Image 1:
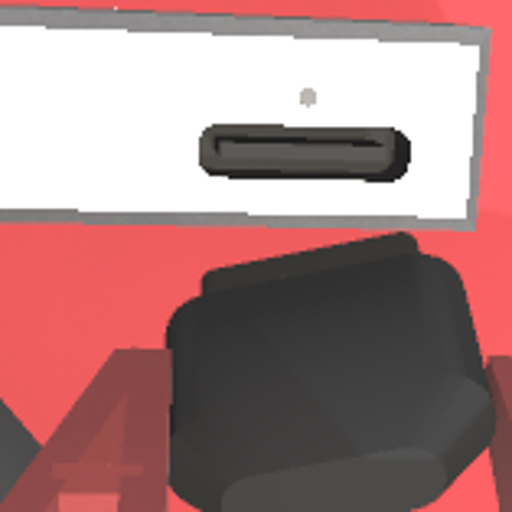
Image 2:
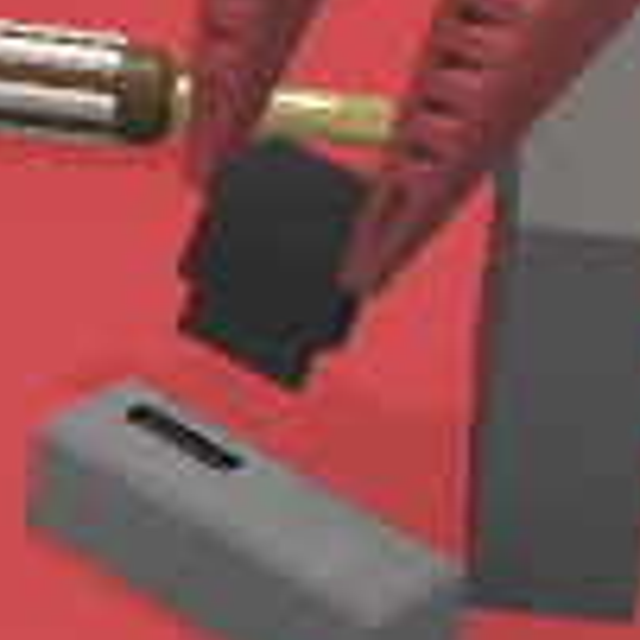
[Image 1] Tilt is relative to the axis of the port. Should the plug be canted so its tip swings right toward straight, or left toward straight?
Left

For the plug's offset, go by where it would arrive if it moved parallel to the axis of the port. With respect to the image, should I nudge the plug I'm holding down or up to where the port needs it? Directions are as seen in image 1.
up

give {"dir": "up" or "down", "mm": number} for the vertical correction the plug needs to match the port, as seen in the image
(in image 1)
{"dir": "up", "mm": 10}

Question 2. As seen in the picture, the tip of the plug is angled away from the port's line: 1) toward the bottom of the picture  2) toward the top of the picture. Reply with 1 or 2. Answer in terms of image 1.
2

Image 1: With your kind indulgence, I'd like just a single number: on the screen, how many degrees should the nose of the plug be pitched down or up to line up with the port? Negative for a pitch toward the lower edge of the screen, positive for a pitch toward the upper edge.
-21°

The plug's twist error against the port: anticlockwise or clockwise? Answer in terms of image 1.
The twist error is anticlockwise.

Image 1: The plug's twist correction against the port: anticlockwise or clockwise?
The twist correction is clockwise.

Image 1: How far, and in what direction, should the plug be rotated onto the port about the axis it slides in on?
16 degrees clockwise

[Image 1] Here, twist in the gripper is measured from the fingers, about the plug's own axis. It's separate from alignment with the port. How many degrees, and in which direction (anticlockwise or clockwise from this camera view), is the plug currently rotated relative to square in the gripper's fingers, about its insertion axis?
15°, anticlockwise

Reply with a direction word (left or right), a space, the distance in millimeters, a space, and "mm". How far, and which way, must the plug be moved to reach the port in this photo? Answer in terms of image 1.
right 1 mm
